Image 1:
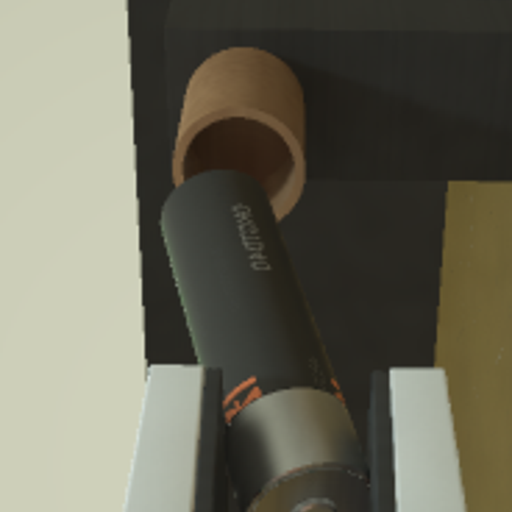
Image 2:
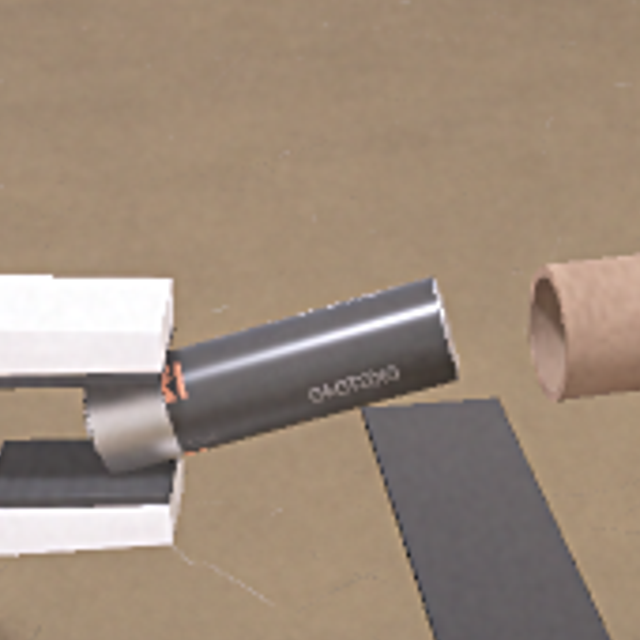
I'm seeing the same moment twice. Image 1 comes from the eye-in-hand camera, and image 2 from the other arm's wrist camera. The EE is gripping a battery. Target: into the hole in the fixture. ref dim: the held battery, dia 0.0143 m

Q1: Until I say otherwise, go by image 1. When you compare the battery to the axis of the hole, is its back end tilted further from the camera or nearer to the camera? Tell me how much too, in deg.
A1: 12 degrees further
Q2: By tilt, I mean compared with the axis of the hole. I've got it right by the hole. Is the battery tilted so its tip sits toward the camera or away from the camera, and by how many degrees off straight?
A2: Tip toward the camera, 12°
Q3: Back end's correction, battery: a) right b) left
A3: b
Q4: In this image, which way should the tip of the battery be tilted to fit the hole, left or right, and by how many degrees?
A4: Right, 15 degrees
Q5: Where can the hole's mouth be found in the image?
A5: (238, 171)
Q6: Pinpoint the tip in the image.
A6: (215, 214)
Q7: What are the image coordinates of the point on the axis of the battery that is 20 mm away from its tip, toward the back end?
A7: (249, 318)
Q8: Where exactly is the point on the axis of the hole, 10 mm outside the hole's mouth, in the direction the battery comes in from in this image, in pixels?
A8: (236, 202)
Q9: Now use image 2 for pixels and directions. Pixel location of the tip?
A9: (448, 327)
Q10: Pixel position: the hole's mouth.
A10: (547, 333)
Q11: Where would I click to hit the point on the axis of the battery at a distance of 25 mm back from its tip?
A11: (270, 377)
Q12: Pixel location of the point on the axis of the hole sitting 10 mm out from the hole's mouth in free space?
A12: (477, 342)
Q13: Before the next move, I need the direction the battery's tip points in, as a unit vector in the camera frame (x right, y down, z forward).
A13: [0.95, -0.23, -0.19]
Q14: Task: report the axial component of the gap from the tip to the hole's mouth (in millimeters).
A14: 14.1
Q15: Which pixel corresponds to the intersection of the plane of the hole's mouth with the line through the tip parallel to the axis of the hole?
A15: (548, 316)
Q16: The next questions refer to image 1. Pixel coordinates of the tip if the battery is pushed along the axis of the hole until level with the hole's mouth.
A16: (220, 170)
